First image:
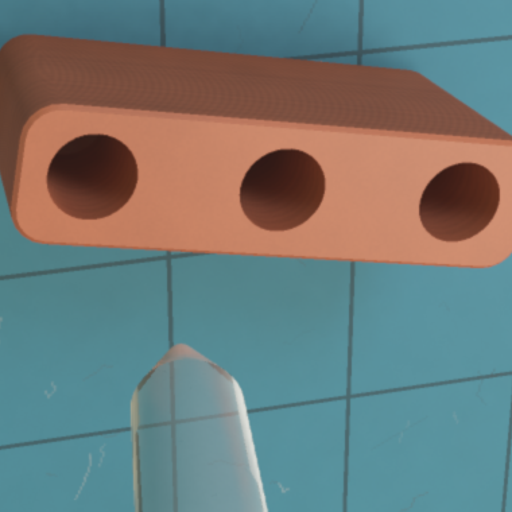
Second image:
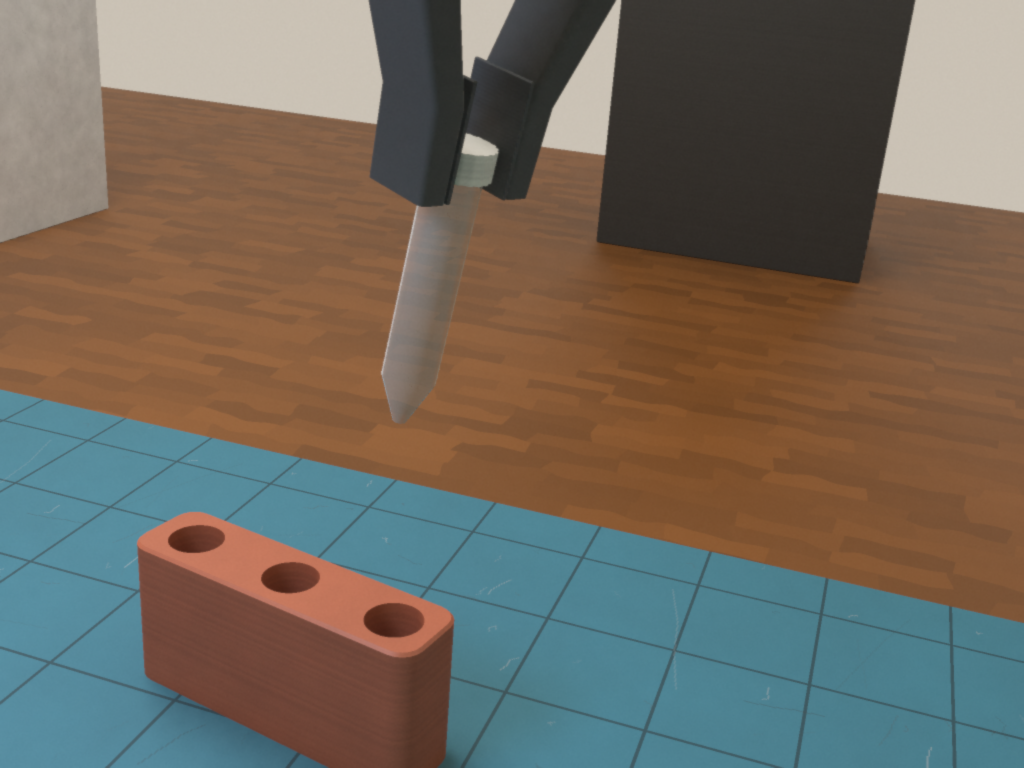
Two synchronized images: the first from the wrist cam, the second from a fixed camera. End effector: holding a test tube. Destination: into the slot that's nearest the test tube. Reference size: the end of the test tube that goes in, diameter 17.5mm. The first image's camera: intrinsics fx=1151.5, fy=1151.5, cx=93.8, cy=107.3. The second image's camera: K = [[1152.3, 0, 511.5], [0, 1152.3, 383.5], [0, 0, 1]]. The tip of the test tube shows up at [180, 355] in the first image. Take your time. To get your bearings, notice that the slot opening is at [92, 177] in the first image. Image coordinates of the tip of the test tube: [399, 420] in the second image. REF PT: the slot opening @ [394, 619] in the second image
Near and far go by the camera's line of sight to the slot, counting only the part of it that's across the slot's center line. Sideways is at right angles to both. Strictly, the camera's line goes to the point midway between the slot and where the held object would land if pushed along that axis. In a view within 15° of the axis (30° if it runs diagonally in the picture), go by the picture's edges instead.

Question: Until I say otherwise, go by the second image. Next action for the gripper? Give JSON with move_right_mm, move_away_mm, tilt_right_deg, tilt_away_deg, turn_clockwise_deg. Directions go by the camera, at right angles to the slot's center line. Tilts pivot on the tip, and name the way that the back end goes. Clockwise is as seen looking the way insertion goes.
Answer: {"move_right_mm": 0.9, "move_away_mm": -2.1, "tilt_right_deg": -9, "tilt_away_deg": 5, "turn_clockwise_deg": 0}
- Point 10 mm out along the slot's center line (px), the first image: [100, 194]
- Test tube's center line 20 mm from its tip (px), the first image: [189, 425]
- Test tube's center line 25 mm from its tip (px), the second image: [414, 351]
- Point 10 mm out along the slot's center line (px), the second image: [395, 594]
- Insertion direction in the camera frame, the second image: [-0.07, 0.92, 0.38]
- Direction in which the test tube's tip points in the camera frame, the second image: [-0.23, 0.87, 0.44]
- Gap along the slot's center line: 74 mm
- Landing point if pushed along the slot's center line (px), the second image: [391, 616]
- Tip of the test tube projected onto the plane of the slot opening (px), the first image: [100, 183]
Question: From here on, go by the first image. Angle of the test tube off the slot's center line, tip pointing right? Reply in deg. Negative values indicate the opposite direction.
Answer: 9
